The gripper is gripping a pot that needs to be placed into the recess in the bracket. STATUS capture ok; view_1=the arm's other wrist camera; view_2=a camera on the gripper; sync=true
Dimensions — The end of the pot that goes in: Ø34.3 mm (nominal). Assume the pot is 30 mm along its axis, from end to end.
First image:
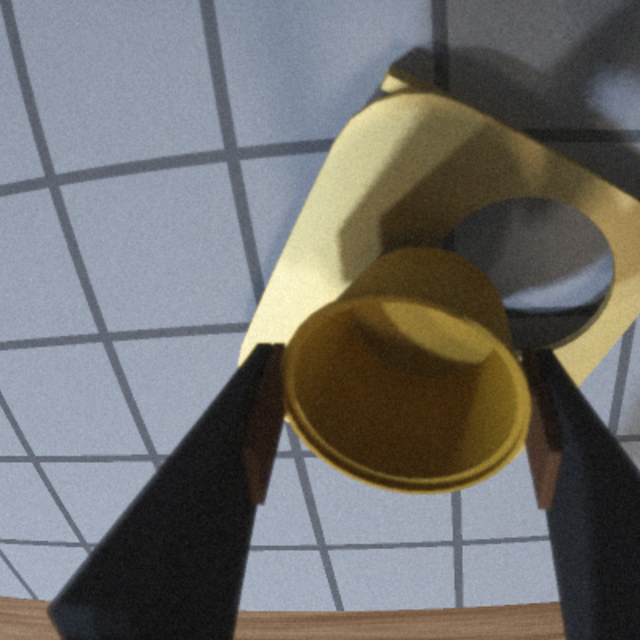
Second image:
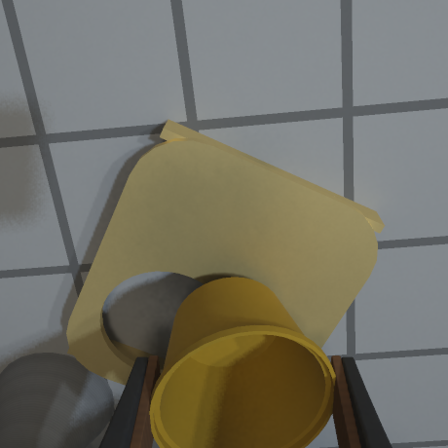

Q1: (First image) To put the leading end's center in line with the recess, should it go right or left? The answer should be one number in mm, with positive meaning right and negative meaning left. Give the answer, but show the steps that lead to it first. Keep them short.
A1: Leading end at (426, 316), recess at (523, 282)
Gap along the axis ≈ 5.8 mm
Pushed straight in, it lands at (426, 302)
Its miss has a component of 98.9 px left
Scale that way ≈ 4.47 px/mm
Offset = 98.9 / 4.47 = 22.1 mm
Answer: +22.1
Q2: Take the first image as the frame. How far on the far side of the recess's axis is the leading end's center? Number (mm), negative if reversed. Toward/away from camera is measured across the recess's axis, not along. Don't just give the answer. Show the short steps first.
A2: The first image: leading end at (426, 316), recess at (523, 282)
The second image: leading end at (229, 323), recess at (164, 326)
Let g be the gap along the axis, d the offset away from the first image's camera, and s the offset to the right in the first image
s ≈ -22.1 mm
In the first image it looks 2.2 mm out along the axis: 0.54 g + 0.83 d + 0.11 s = 2.2
In the second image it looks -4.4 mm out along the axis: 0.66 g - 0.68 d + 0.32 s = -4.4
Solving: g = 5.9 mm, d = 1.8 mm
Answer: +1.8
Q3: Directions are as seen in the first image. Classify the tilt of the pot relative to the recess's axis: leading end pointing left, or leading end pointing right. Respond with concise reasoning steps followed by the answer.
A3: Leading end at (426, 316)
30 mm back along its center line: (401, 405)
If it were straight, that would be at (429, 408)
The difference has a component of 26.4 px left
At about 5.4 px/mm, that's 26.4 / 5.4 = 4.9 mm
Its back end leans asin(4.9 / 30) = 9° that way, so its leading end points right
Answer: right
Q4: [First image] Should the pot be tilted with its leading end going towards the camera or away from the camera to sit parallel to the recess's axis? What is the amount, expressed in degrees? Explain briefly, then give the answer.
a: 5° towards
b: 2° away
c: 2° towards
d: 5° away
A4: Leading end at (426, 316)
30 mm back along its center line: (401, 405)
If it were straight, that would be at (429, 408)
The difference has a component of 5.5 px towards the camera
At about 4.08 px/mm, that's 5.5 / 4.08 = 1.3 mm
Its back end leans asin(1.3 / 30) = 2° that way, so its leading end points away from the camera
Answer: c
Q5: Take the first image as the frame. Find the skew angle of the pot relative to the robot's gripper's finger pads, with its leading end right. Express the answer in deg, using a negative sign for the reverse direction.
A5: +10
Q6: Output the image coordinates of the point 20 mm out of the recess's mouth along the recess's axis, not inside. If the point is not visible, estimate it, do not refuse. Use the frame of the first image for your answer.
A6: (536, 335)
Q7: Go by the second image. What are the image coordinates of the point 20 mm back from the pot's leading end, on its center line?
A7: (239, 374)
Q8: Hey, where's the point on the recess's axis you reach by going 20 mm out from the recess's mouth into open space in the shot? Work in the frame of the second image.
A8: (153, 374)
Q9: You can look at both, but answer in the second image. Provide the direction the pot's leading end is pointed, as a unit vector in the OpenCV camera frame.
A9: [-0.16, -0.35, 0.92]
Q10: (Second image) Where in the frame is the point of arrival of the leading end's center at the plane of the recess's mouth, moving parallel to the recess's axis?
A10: (229, 311)
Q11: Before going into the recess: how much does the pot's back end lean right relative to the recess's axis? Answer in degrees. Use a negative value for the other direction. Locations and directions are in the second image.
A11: +10
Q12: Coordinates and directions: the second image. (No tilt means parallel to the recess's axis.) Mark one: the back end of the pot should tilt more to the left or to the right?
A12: left
